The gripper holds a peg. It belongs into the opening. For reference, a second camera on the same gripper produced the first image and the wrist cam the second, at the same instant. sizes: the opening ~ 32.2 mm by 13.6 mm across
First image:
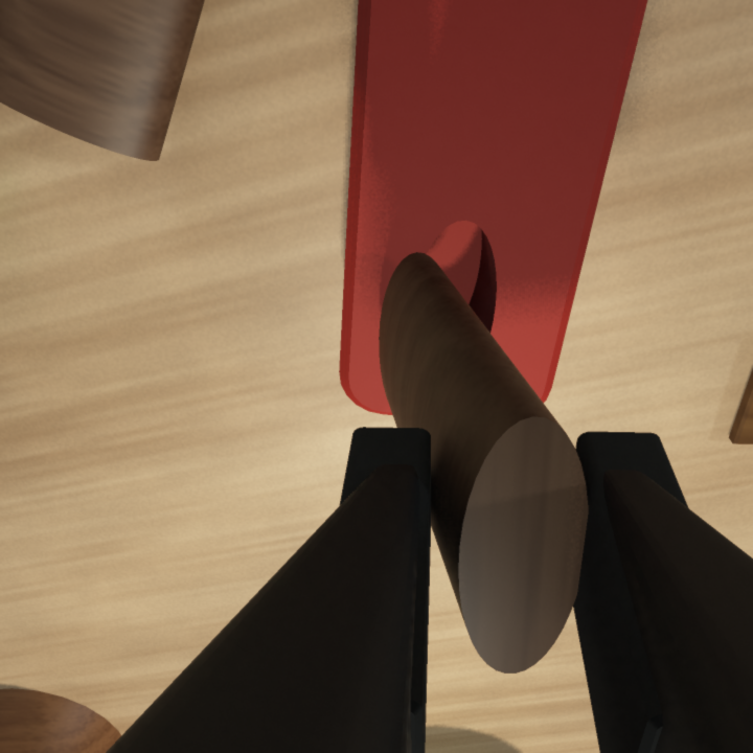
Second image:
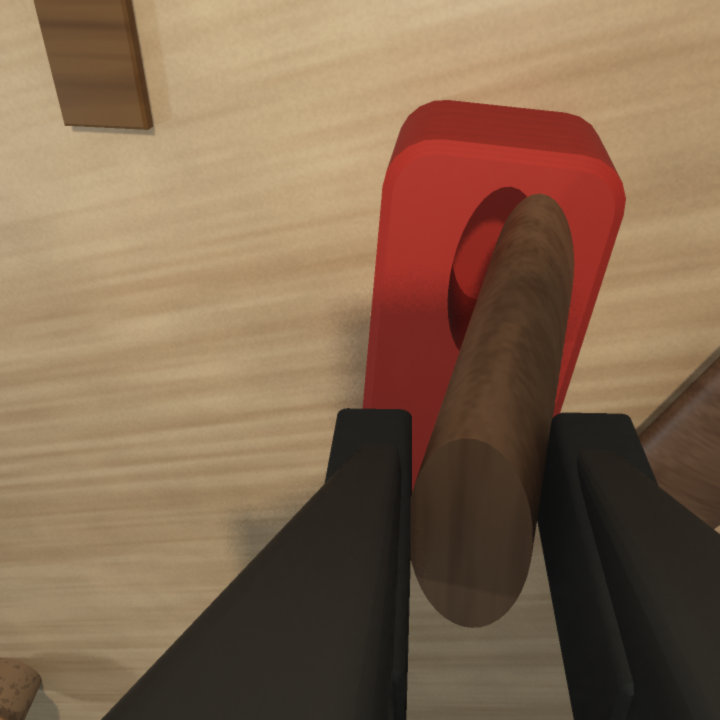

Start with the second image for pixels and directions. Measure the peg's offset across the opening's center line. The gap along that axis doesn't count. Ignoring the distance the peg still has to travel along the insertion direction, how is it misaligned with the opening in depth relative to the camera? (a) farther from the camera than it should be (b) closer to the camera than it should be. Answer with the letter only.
b

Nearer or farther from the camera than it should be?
nearer

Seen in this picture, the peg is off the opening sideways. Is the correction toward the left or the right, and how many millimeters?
Toward the left, 6 mm

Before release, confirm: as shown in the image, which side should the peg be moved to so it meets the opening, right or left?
Left

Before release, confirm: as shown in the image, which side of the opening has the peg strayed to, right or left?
Right

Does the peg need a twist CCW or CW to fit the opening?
It needs a 6° twist CW.

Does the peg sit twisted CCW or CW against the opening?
It sits twisted 6° CCW.

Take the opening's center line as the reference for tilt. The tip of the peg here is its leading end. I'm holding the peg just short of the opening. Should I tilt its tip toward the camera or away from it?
Away from the camera.

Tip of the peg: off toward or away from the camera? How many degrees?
Toward, 3°

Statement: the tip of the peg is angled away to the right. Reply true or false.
true

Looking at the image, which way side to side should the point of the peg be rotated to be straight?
Left
